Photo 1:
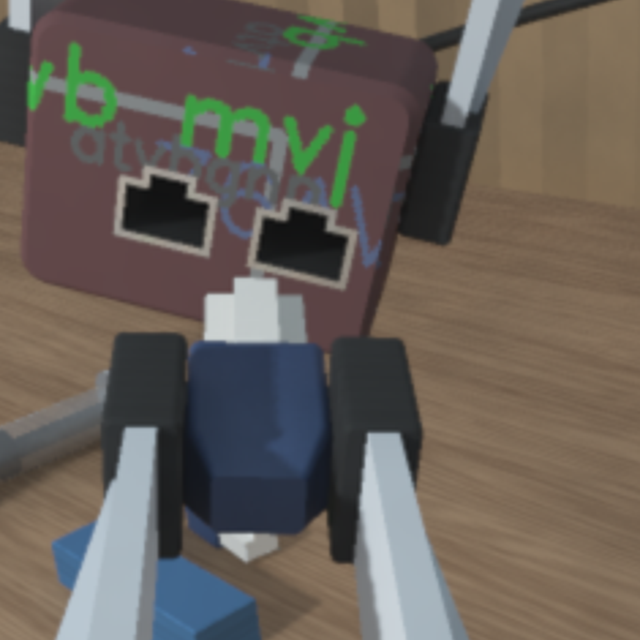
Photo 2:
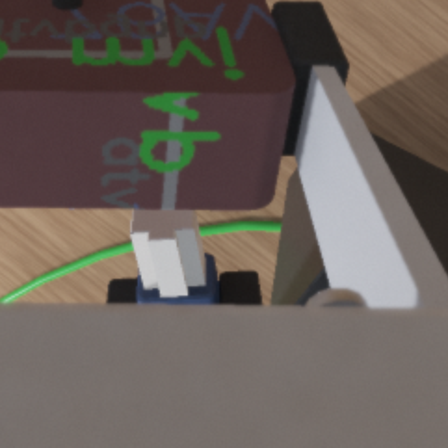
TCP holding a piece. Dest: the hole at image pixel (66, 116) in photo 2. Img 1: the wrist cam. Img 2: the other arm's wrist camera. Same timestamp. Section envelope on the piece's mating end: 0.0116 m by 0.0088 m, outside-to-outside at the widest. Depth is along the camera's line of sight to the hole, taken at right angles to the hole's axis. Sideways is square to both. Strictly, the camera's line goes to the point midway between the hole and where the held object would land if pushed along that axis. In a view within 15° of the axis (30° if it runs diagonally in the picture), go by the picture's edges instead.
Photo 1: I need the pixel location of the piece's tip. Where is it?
(253, 317)
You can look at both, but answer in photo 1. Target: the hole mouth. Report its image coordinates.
(164, 216)
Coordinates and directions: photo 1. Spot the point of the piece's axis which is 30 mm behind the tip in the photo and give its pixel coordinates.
(256, 460)
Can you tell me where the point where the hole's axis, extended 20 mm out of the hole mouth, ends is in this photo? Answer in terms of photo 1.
(121, 278)
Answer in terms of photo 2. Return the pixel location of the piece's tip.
(162, 217)
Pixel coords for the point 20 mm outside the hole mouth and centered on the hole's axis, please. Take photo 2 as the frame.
(65, 204)
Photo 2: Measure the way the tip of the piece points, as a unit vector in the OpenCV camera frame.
[-0.23, -0.82, -0.52]
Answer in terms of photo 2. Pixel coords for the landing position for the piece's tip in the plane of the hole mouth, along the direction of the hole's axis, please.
(171, 119)
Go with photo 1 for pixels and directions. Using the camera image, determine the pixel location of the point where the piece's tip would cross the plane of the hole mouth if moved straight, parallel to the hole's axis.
(289, 242)
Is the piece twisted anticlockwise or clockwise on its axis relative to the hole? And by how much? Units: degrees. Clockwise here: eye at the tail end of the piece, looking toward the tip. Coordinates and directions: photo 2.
Anticlockwise, 7°
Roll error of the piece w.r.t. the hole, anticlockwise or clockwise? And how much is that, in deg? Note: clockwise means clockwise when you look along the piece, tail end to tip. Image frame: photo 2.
Anticlockwise, 7°
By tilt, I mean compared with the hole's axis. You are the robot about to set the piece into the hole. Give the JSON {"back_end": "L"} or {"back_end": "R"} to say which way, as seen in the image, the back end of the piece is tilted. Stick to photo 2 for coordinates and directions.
{"back_end": "R"}
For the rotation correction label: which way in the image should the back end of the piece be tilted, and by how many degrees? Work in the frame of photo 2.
Left, 14°
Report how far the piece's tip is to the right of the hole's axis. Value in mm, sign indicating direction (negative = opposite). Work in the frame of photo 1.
16.6
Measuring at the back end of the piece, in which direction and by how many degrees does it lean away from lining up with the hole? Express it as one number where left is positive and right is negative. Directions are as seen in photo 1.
-13°
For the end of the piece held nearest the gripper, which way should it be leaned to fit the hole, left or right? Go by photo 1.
left
